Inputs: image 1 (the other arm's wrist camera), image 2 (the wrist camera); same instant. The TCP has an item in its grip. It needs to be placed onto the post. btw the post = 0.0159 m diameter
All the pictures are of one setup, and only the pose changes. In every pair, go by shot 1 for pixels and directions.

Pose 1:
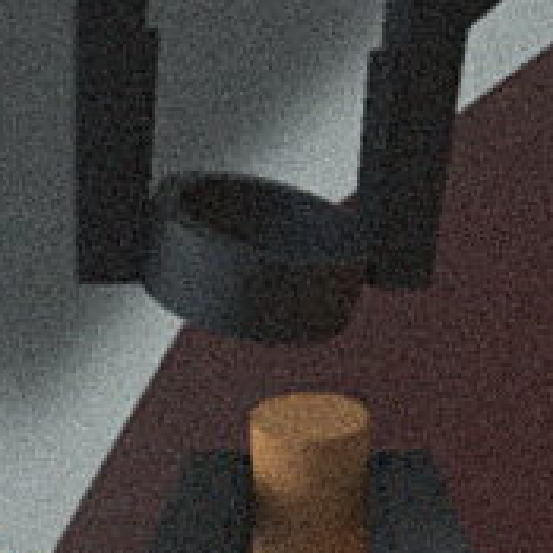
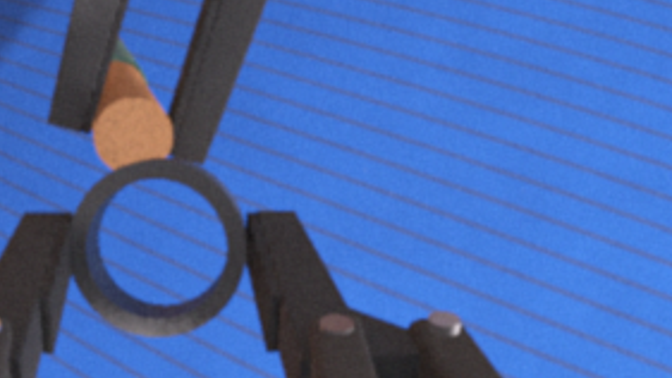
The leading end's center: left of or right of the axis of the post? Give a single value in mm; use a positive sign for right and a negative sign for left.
-8.9

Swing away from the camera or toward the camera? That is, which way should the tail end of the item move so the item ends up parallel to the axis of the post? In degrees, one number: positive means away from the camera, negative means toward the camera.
8

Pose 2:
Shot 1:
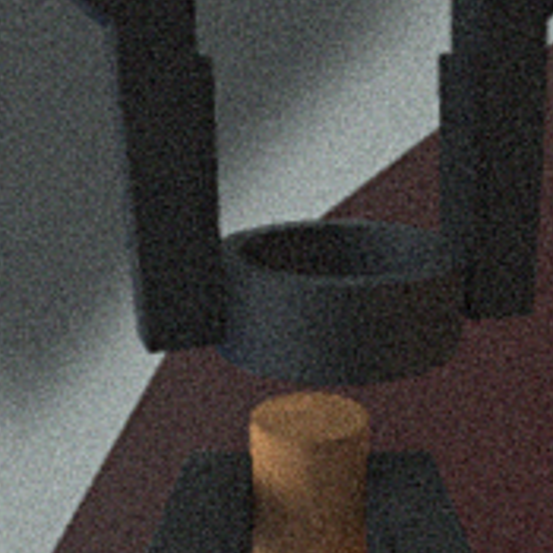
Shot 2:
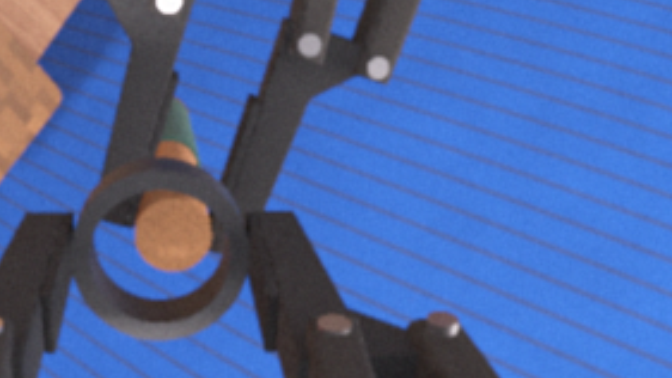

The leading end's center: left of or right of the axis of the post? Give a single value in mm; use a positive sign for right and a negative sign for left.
3.6

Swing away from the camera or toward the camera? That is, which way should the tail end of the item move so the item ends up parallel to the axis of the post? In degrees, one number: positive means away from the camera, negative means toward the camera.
0

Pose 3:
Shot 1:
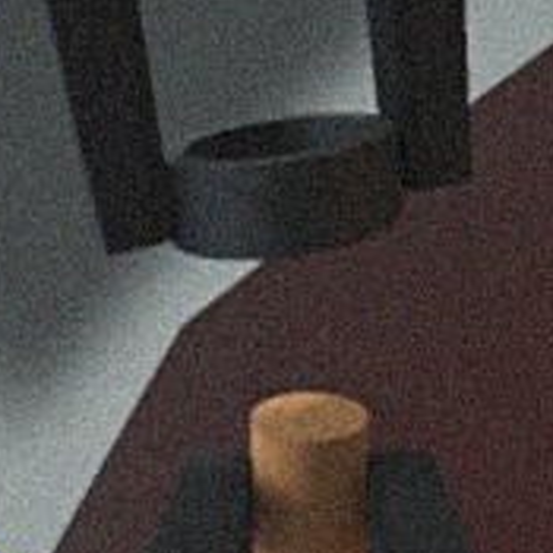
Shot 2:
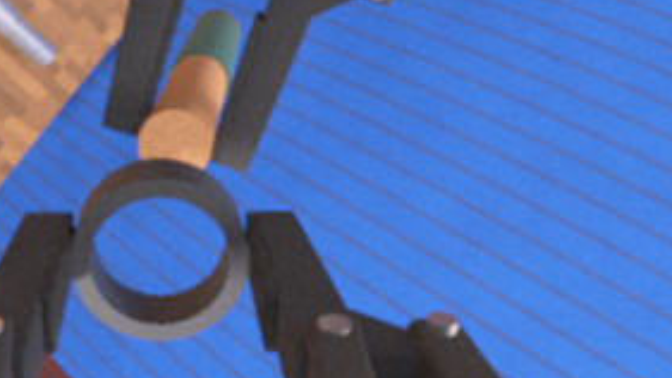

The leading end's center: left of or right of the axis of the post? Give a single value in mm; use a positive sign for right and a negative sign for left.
-2.9

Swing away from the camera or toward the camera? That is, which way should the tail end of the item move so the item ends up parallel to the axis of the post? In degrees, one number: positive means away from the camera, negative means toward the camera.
2

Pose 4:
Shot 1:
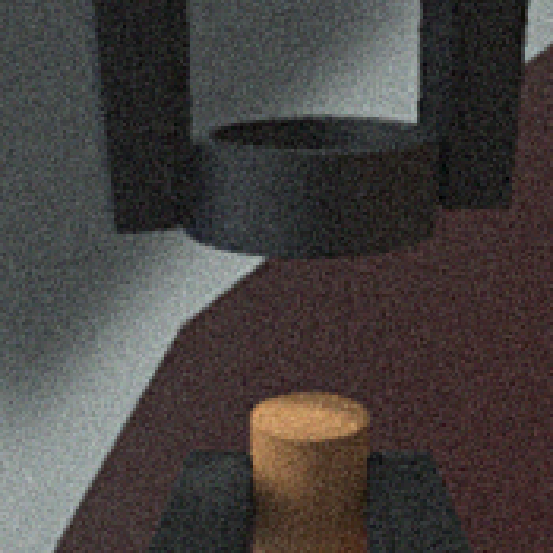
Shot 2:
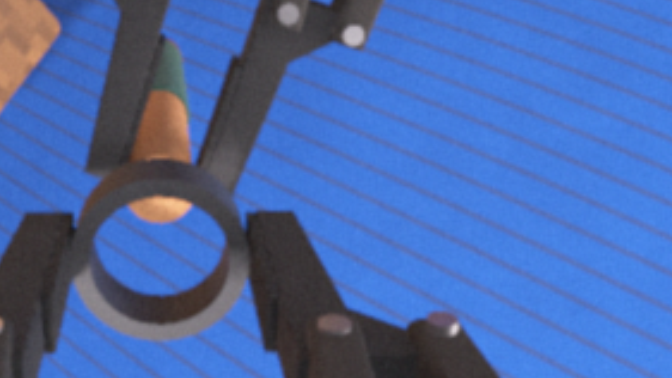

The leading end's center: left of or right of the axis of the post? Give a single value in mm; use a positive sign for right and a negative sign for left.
0.0

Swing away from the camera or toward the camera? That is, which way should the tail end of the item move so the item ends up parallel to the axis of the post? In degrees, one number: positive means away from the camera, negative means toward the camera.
0

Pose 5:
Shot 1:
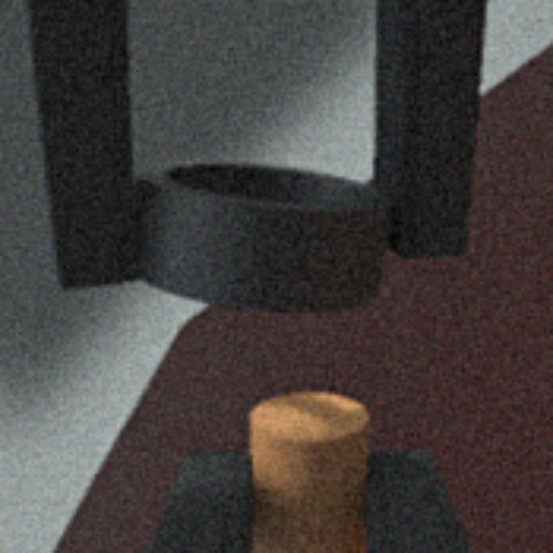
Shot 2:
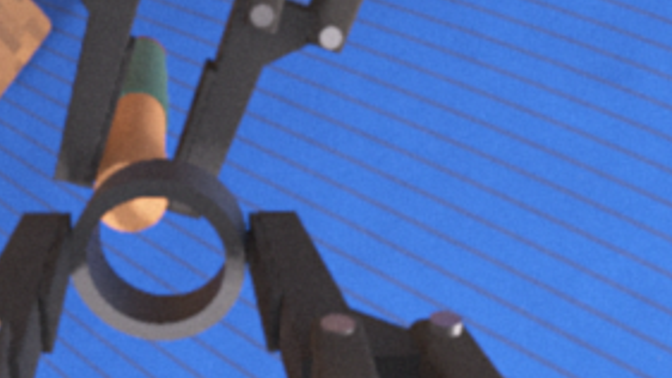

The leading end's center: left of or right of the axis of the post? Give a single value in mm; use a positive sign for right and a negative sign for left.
-7.0

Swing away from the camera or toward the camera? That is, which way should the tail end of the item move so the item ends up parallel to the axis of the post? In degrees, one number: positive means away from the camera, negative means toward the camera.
-2
